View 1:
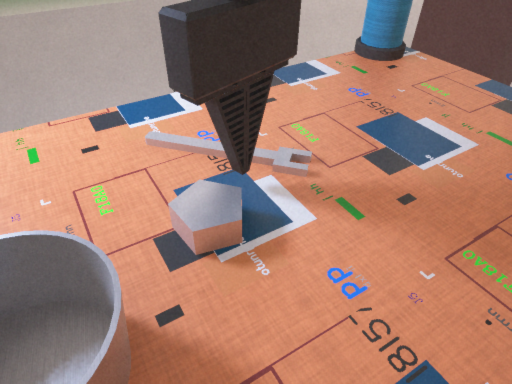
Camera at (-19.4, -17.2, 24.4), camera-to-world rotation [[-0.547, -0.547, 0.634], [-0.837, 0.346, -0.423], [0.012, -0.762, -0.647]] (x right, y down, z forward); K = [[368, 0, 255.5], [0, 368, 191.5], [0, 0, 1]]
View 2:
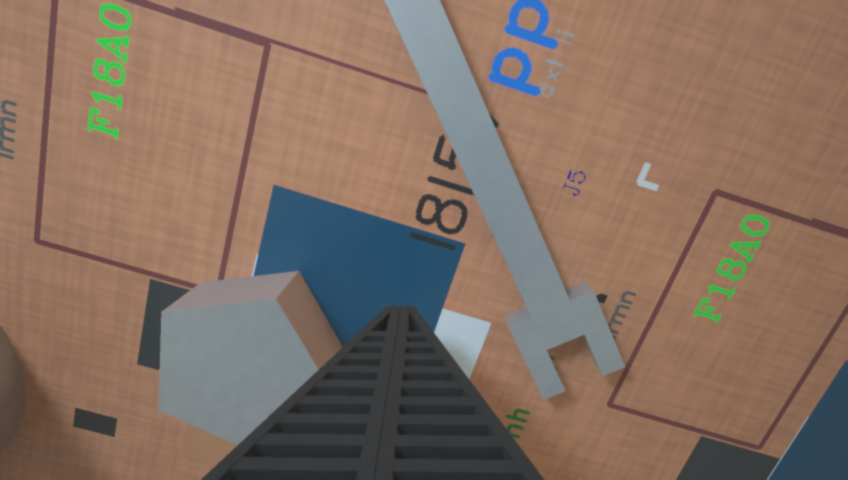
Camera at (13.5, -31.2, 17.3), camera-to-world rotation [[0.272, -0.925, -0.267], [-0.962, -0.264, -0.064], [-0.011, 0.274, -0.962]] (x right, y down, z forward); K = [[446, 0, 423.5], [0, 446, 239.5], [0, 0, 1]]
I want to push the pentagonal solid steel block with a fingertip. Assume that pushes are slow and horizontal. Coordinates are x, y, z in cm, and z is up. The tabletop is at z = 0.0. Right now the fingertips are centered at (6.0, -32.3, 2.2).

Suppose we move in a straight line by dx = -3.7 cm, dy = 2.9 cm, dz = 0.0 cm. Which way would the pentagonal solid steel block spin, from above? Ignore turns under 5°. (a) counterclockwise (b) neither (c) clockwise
c
